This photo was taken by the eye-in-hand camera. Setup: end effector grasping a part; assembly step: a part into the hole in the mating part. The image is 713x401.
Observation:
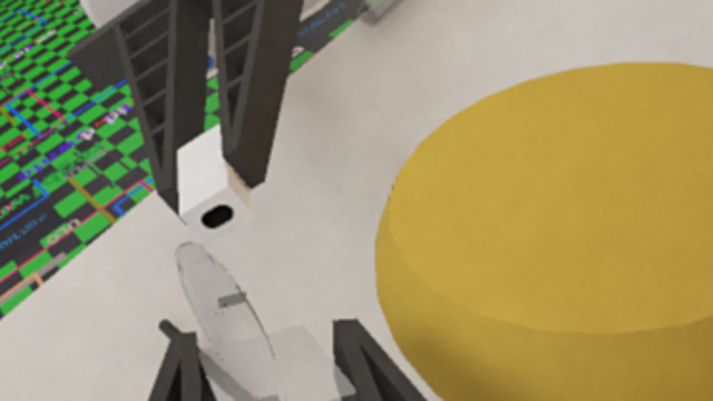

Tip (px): (186, 247)
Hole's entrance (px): (217, 216)
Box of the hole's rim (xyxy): [200, 203, 234, 229]
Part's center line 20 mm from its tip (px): (219, 304)
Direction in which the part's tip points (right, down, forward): [-0.23, -0.33, 0.92]
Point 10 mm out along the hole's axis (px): (221, 251)
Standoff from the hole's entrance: 3.3 mm
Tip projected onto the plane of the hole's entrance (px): (186, 236)
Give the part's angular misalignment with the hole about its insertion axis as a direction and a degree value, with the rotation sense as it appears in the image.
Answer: clockwise 31.4 deg
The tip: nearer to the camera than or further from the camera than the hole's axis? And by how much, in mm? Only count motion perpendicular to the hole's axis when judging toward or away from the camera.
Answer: 4.1 mm further
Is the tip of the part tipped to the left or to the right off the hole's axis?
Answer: Left
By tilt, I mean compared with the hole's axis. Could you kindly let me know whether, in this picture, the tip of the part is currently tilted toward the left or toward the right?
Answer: The tip is tilted toward the left.
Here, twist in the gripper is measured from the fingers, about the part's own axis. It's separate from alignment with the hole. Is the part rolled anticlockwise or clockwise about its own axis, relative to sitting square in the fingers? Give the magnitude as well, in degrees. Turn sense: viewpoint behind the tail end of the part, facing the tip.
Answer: 1.2° anticlockwise
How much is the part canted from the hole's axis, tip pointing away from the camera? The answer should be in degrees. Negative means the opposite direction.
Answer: 10.4
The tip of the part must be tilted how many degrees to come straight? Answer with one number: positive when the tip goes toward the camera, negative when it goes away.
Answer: +10.4°
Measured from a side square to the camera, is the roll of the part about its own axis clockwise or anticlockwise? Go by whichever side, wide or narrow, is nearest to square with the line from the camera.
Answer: Clockwise
